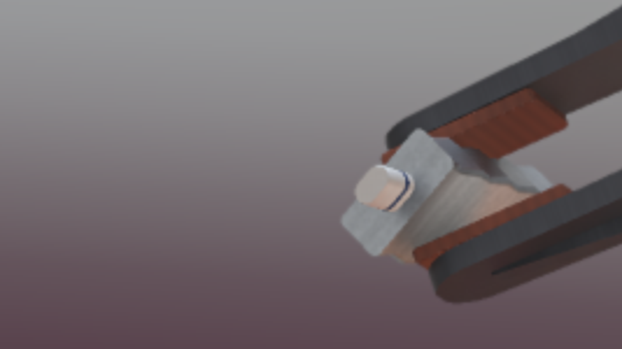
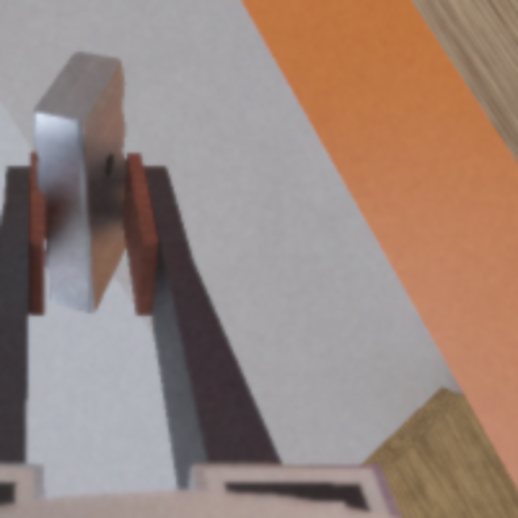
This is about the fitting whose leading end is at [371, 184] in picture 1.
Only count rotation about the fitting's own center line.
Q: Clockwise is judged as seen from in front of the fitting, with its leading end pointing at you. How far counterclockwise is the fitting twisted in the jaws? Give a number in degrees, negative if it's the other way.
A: 23
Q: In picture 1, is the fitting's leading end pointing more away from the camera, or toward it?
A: Toward
